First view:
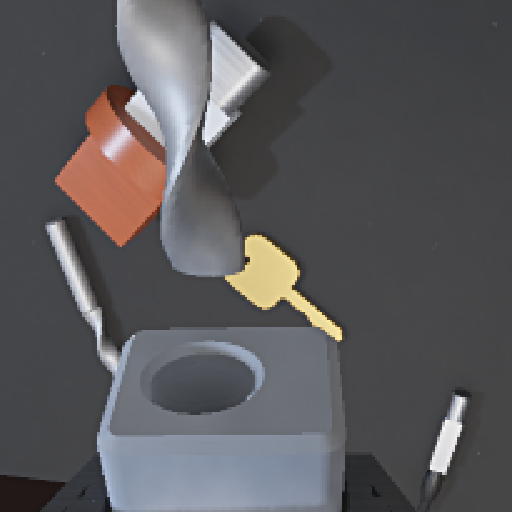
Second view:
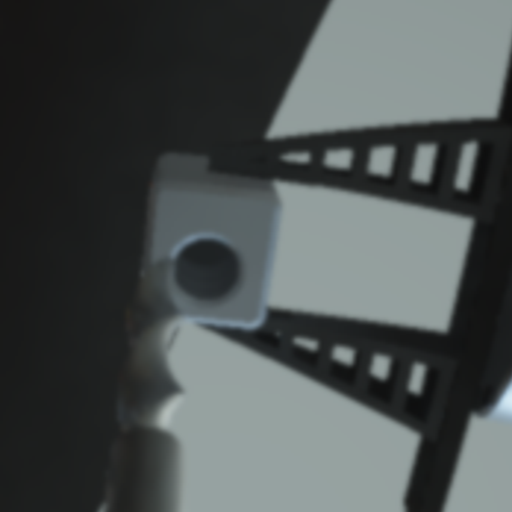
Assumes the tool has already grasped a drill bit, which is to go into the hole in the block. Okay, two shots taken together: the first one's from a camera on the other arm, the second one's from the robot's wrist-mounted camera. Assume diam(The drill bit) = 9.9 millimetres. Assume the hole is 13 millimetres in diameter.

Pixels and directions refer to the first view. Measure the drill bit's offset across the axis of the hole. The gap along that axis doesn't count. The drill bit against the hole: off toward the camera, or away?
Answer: away
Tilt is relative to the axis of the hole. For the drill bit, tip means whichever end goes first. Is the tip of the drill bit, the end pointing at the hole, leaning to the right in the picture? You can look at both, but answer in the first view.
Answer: Yes
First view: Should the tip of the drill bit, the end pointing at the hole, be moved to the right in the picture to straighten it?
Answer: No
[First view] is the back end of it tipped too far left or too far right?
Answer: left
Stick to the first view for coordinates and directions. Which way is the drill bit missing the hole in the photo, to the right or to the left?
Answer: It's missing it to the right.
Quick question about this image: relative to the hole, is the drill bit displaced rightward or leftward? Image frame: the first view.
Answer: It's displaced rightward.
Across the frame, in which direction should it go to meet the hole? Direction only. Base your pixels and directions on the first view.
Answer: left
